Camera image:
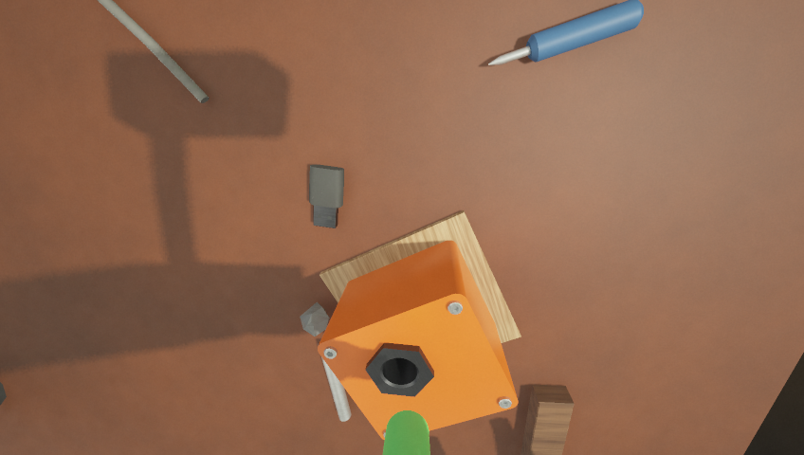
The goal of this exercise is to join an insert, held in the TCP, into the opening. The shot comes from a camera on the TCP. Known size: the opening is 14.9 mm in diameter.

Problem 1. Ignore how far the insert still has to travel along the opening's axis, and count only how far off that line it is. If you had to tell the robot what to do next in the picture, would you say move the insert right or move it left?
I'd say move it left.

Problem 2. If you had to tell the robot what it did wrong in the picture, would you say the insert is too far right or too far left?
I'd say it's too far right.

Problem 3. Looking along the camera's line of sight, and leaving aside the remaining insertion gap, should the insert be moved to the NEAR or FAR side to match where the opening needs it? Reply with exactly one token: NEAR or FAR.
FAR

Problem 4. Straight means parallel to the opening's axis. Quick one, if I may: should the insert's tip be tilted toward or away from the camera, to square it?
Toward
